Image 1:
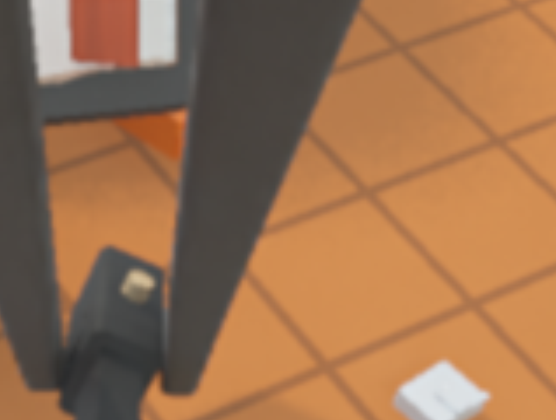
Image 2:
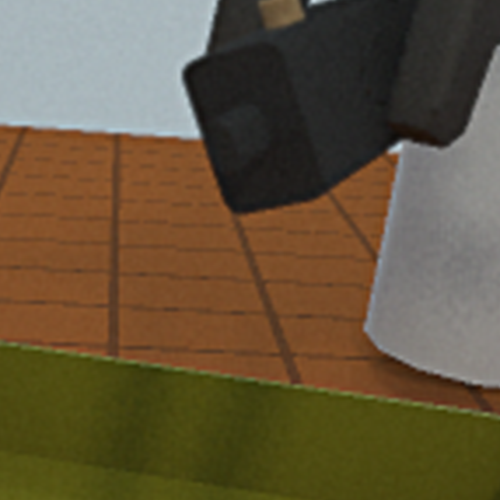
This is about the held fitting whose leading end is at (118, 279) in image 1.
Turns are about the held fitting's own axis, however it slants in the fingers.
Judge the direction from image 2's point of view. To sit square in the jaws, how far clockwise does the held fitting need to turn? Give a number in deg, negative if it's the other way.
23
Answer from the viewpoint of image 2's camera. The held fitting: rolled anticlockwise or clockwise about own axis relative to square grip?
anticlockwise
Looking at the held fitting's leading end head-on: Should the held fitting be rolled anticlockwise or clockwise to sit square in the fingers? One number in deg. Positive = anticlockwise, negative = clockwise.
-23
